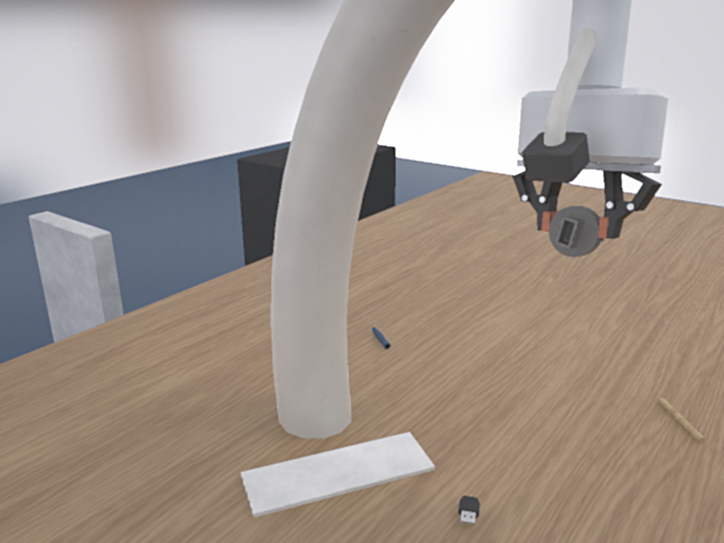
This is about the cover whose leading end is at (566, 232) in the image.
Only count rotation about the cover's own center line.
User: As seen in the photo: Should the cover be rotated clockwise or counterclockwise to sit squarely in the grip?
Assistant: counterclockwise
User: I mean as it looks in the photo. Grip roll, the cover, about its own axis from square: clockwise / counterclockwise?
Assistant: clockwise
